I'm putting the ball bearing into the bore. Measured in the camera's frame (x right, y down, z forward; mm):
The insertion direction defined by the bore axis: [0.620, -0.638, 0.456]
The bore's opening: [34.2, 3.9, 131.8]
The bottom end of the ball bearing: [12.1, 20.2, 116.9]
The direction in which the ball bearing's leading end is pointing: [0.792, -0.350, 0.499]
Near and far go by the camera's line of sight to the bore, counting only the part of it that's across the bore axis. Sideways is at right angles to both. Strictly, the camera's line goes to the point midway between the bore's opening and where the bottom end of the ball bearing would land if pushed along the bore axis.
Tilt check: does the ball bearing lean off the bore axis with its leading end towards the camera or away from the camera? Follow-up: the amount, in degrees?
9 degrees away
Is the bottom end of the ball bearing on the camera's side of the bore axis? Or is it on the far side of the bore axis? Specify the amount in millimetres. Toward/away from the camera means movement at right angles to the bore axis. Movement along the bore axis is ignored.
1.9 mm to the camera's side
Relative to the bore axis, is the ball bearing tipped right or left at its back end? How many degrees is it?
17 degrees left
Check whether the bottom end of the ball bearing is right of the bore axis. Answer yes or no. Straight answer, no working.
No
